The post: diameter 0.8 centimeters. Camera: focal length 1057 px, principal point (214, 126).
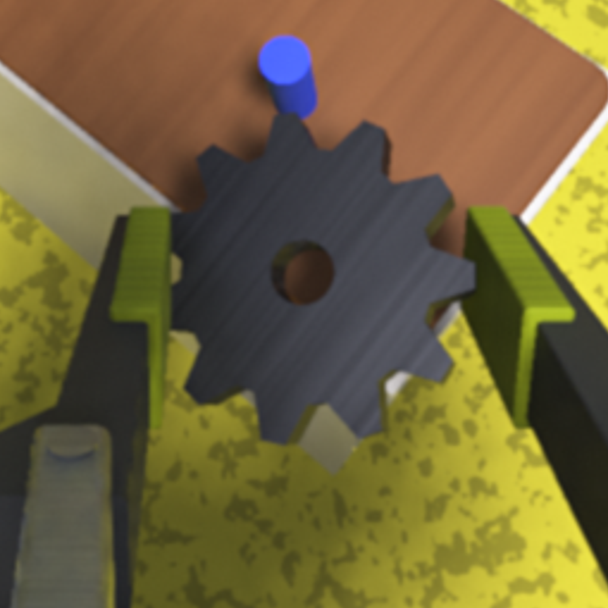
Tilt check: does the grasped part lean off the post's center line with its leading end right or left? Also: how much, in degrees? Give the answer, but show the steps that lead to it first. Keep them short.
Leading end at (314, 280)
10 mm back along its center line: (301, 271)
If it were straight, that would be at (310, 270)
The difference has a component of 8.6 px left
At about 7.38 px/mm, that's 8.6 / 7.38 = 1.2 mm
Its tail end leans asin(1.2 / 10) = 7° that way, so its leading end points right
So: right, 7 degrees
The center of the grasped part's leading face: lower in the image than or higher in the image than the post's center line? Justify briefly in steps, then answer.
Leading end at (314, 280), post at (284, 59)
Gap along the axis ≈ 5.6 mm
Pushed straight on, it lands at (316, 285)
Its miss has a component of 226.0 px down in the image
Scale that way ≈ 6.31 px/mm
Offset = 226.0 / 6.31 = 35.8 mm
So: lower
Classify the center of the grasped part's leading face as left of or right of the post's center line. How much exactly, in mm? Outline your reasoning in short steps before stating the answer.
Leading end at (314, 280), post at (284, 59)
Gap along the axis ≈ 5.6 mm
Pushed straight on, it lands at (316, 285)
Its miss has a component of 27.2 px right
Scale that way ≈ 6.48 px/mm
Offset = 27.2 / 6.48 = 4.2 mm
So: right, 4.2 mm
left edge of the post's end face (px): (259, 61)
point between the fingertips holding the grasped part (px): (316, 257)
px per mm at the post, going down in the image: 5.9
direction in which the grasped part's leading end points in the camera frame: [0.27, 0.25, 0.93]
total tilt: 7 degrees
